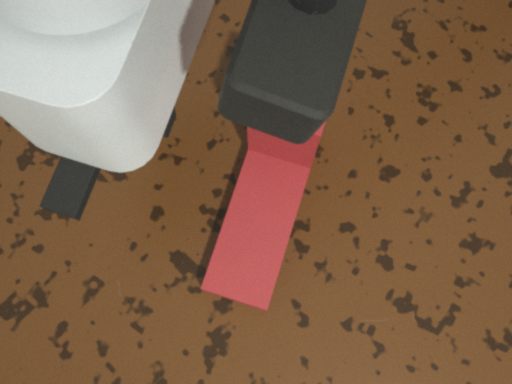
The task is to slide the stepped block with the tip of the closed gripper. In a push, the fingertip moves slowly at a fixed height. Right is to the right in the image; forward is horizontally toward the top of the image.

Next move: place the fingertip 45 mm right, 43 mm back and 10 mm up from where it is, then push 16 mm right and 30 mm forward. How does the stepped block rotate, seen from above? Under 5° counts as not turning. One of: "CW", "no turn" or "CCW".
no turn
